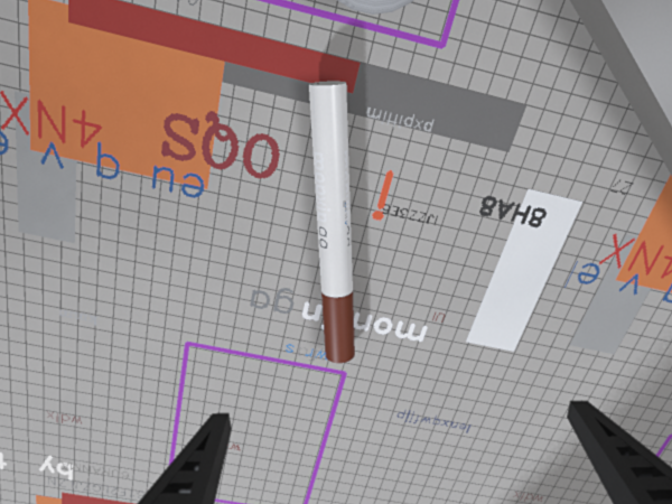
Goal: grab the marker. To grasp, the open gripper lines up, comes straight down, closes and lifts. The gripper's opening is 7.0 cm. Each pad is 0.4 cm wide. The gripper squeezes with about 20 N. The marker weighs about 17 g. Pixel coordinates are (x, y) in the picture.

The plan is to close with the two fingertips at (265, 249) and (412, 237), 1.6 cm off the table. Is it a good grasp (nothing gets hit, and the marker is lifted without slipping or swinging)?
No.
